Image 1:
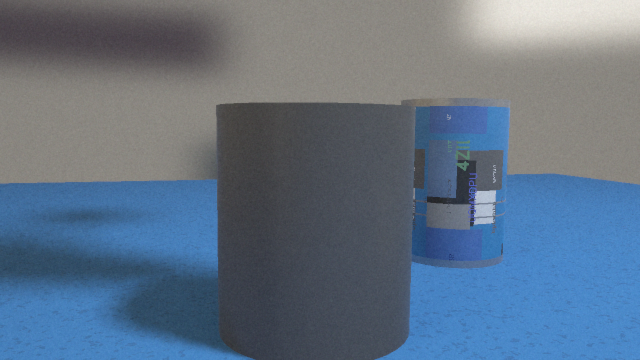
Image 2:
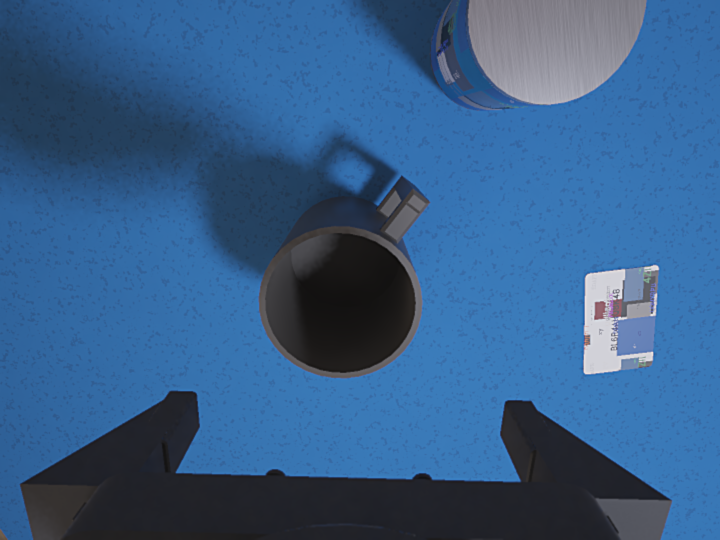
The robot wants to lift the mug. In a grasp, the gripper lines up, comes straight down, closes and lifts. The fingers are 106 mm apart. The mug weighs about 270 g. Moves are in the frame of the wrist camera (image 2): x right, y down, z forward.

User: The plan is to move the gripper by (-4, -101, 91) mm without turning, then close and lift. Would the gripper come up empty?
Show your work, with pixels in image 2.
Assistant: Open fingertips: (250, 174) and (443, 181)
Their height above the table: 70 mm
Way in: clear.
The fingers overlap it by 18 mm from their tips.
They only catch its edge, so the first finger pushes it aside.
Answer: Yes
